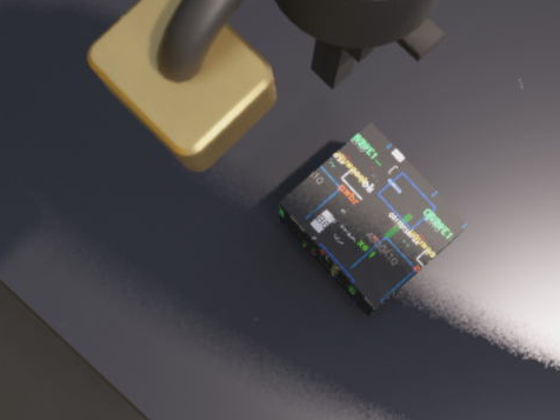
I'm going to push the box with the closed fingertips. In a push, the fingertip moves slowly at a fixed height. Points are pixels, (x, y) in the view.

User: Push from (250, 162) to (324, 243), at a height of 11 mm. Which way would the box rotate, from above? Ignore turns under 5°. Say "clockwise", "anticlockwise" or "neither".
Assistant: anticlockwise
